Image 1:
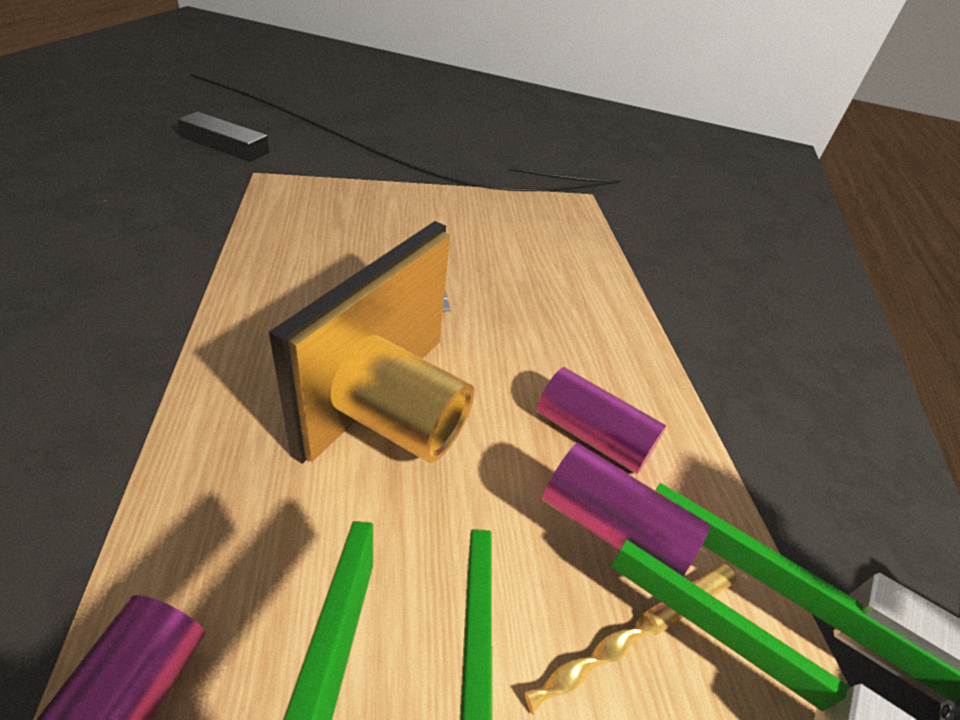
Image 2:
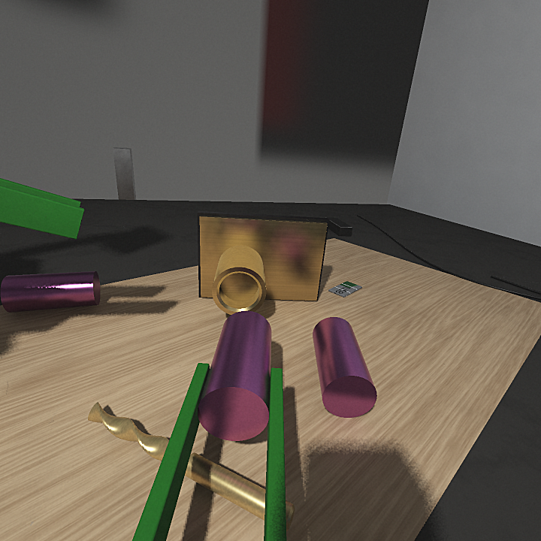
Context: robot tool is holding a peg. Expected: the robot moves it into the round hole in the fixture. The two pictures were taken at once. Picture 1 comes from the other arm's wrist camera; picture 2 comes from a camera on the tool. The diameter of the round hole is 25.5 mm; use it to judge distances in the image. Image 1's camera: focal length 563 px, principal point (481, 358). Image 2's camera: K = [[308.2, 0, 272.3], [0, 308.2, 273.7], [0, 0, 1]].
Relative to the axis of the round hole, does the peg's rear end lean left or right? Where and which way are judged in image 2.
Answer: Left
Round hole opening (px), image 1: (451, 423)
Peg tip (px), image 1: (560, 471)
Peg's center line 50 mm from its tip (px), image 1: (686, 552)
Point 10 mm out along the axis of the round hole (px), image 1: (473, 435)
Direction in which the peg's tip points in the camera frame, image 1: [-0.80, -0.47, 0.36]
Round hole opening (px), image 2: (239, 292)
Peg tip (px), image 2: (247, 332)
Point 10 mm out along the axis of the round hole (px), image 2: (238, 299)
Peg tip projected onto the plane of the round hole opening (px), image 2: (247, 293)
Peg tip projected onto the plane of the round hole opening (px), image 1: (458, 416)
